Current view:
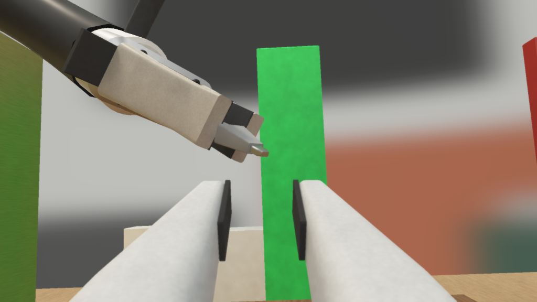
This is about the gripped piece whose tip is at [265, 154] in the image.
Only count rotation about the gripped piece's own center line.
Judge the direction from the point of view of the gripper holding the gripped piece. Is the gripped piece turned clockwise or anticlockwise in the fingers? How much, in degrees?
15° clockwise
